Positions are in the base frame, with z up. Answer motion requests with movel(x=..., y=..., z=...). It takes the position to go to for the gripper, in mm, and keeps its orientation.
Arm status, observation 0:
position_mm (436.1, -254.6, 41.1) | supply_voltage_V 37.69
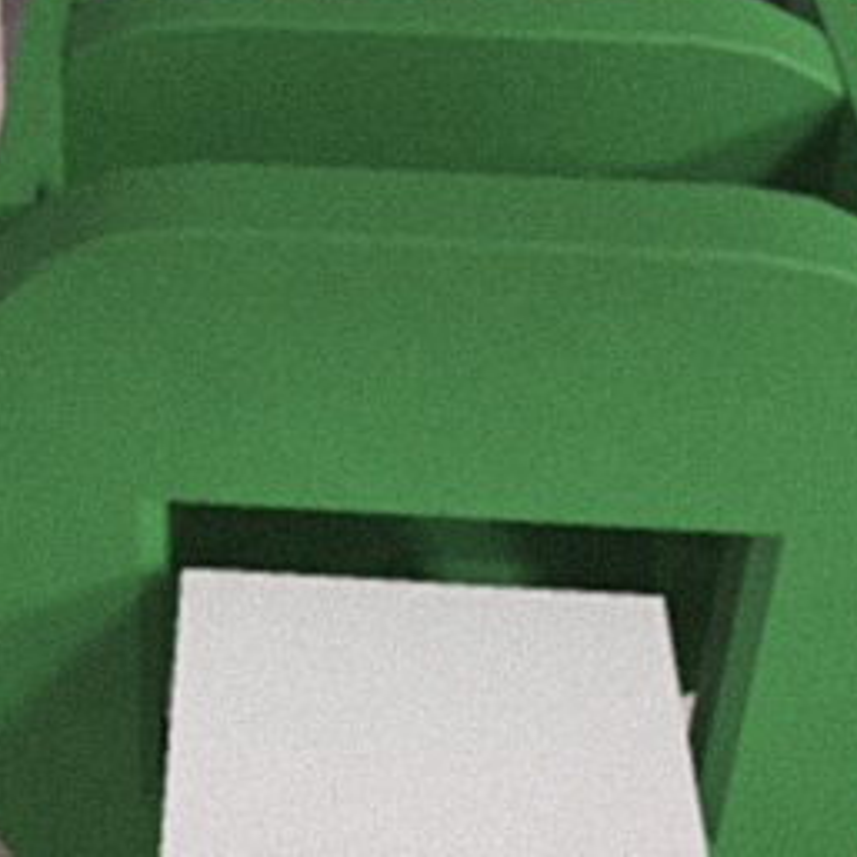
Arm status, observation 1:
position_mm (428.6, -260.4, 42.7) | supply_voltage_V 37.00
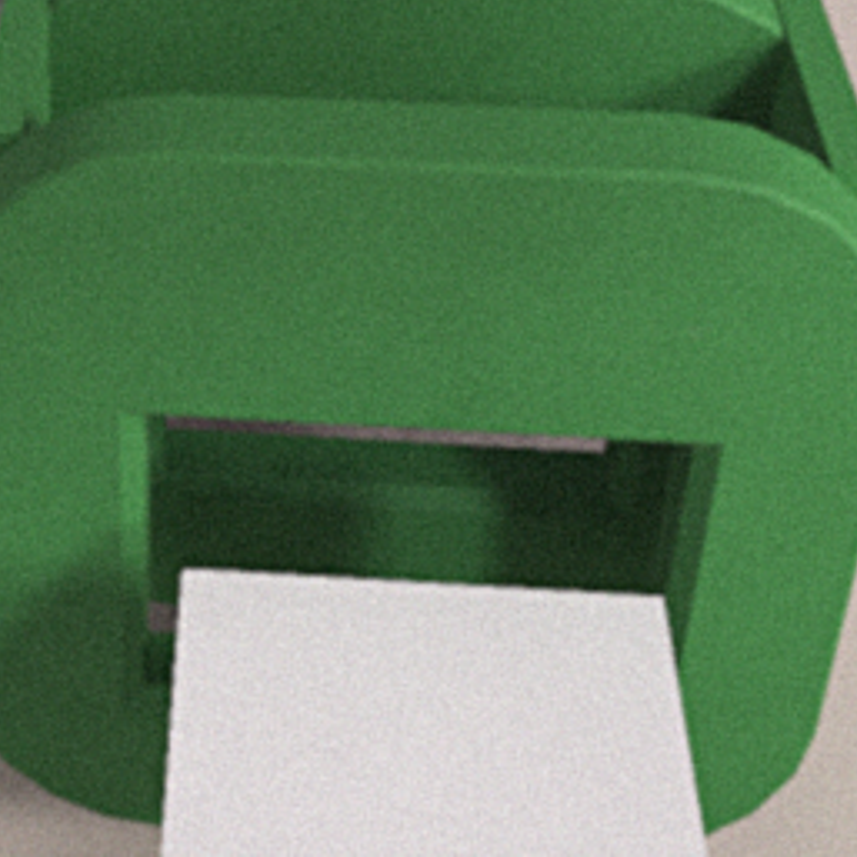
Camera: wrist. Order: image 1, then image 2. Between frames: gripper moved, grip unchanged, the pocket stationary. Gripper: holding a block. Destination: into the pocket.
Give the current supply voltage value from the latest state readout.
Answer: 37.00 V
